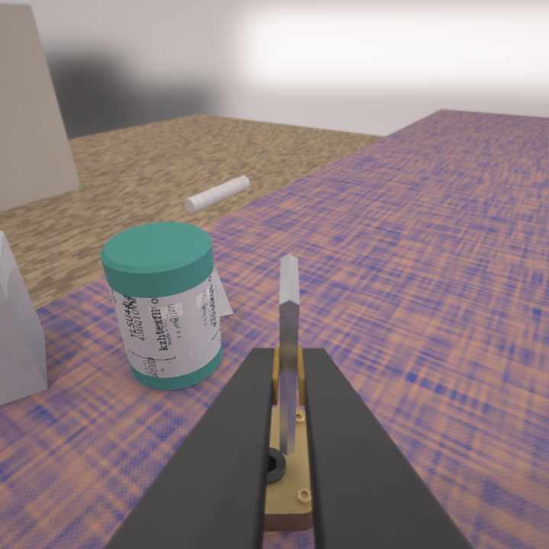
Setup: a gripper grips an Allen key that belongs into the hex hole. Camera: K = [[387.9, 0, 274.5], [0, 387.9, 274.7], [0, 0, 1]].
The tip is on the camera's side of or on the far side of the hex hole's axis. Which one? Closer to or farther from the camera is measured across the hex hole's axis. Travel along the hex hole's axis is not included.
Far side
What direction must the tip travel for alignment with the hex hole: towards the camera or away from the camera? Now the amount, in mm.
Towards, 2.9 mm
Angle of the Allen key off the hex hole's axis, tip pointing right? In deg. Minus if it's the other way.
0
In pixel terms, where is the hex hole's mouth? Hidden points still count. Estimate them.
[267, 463]
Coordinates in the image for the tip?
[286, 448]
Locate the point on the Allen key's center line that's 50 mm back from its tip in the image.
[288, 346]
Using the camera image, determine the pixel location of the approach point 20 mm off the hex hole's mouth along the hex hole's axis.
[266, 428]
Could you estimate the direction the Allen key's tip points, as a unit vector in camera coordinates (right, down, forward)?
[0.01, 0.85, 0.52]
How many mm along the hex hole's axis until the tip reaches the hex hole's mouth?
4.3 mm
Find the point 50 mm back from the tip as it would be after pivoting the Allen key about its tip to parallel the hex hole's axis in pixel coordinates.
[288, 346]
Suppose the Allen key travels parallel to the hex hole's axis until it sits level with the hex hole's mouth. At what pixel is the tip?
[286, 455]
